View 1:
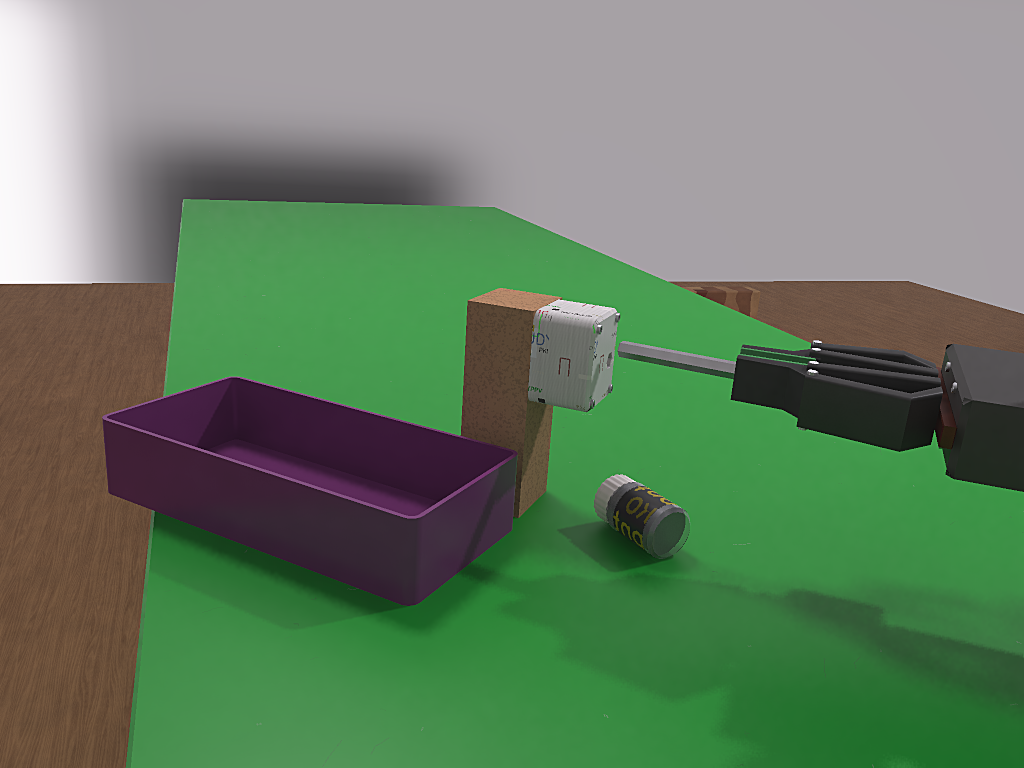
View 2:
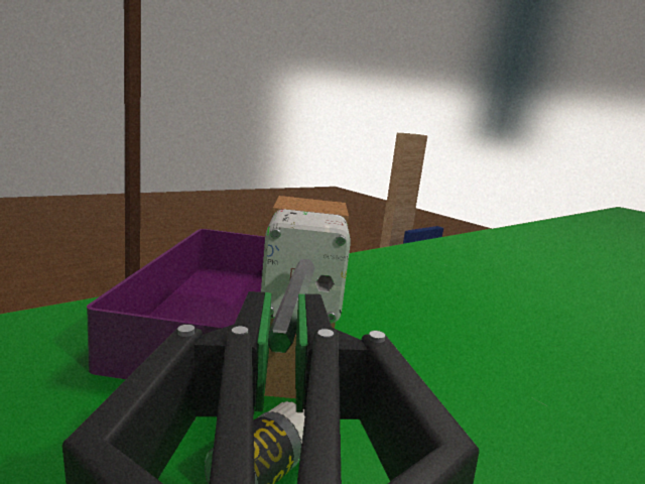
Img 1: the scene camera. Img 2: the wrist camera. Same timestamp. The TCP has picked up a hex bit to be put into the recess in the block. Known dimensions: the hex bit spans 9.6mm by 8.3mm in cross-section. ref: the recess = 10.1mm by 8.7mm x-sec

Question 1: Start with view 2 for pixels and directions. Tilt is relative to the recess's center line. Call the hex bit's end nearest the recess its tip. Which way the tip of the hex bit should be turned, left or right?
It should be turned to the left.

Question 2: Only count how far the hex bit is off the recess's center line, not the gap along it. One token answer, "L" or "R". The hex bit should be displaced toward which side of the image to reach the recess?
R

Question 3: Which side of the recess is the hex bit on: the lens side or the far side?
the lens side
